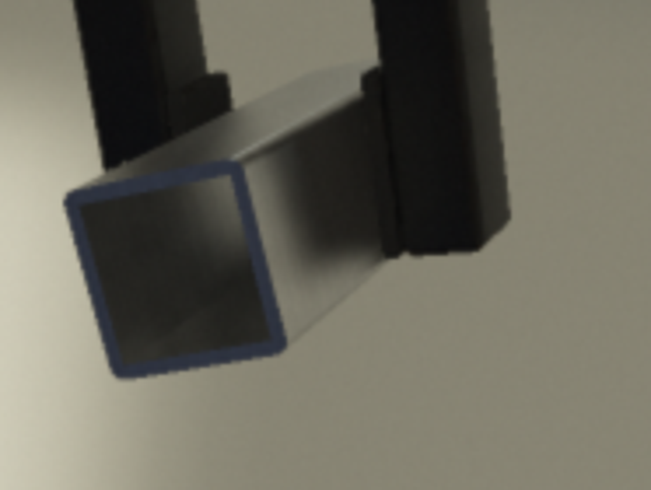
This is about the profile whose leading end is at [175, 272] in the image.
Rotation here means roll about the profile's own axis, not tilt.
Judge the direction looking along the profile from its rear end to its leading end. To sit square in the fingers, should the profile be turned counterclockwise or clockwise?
Counterclockwise
